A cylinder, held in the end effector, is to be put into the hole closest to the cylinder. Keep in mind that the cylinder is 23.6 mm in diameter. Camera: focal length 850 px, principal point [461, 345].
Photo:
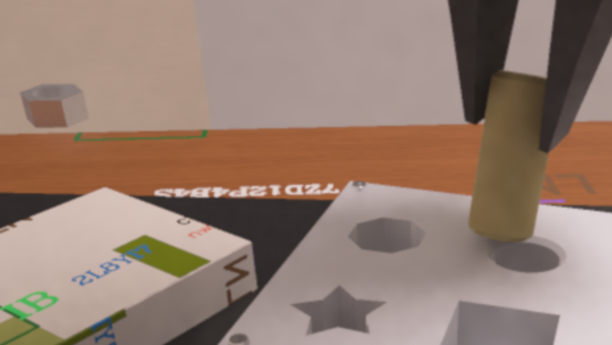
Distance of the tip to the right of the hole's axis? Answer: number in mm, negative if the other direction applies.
-10.0

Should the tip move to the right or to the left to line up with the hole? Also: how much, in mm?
10.0 mm right

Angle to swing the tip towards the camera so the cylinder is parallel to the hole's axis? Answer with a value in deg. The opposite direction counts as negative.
-15

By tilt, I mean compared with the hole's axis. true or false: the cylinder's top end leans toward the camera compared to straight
false

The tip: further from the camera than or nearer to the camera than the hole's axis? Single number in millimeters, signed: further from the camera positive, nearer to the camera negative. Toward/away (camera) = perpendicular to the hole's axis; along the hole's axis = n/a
4.7

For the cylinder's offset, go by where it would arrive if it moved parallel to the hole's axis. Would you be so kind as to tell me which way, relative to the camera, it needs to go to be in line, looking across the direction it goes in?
Toward the camera
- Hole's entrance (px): [526, 253]
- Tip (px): [499, 234]
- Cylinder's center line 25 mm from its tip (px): [512, 163]
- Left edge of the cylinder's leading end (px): [472, 229]
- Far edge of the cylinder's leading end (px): [499, 228]
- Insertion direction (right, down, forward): [-0.04, 0.82, 0.57]
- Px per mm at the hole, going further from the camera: 1.3
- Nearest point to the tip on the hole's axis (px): [527, 242]
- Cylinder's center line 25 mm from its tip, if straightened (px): [504, 168]
